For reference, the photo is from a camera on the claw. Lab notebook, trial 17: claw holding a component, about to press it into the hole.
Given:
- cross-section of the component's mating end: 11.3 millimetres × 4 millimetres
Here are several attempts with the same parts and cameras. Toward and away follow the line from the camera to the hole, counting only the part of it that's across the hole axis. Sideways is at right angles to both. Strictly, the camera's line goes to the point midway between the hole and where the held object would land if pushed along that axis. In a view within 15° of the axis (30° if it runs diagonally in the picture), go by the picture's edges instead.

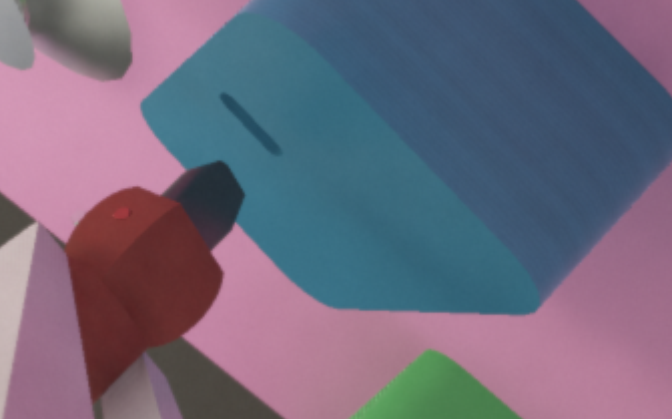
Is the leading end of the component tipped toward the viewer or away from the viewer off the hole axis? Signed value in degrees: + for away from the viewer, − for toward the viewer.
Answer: 4

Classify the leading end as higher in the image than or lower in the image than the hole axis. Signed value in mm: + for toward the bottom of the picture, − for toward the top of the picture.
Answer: 3

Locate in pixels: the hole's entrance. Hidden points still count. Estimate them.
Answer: [250, 124]

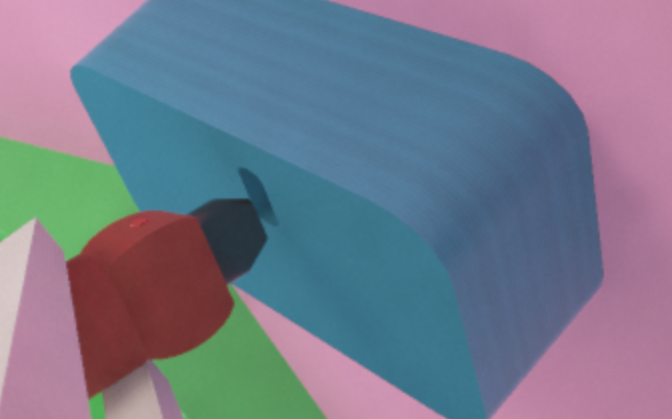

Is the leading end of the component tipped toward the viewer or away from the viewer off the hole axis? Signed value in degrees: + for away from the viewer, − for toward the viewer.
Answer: 6

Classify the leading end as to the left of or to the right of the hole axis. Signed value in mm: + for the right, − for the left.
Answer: 2

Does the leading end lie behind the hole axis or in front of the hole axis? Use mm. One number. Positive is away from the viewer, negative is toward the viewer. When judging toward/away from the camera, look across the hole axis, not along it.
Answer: 1

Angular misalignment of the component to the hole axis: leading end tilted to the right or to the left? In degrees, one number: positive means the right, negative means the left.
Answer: 12

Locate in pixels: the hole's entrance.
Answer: [258, 197]

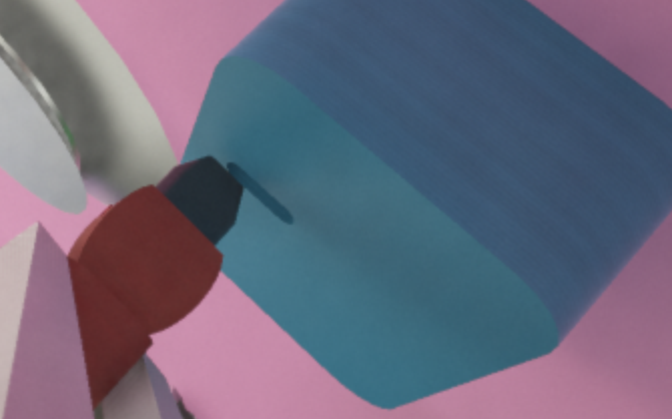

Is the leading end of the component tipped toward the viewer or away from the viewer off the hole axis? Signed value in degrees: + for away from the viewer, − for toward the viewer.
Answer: 1

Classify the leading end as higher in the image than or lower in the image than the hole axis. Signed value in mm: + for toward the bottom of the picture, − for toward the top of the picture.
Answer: -5

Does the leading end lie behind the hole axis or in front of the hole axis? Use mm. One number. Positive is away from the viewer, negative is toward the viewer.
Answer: 0

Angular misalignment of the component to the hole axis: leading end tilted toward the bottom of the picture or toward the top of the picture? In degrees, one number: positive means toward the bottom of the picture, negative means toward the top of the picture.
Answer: -2

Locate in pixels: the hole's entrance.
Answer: [259, 193]
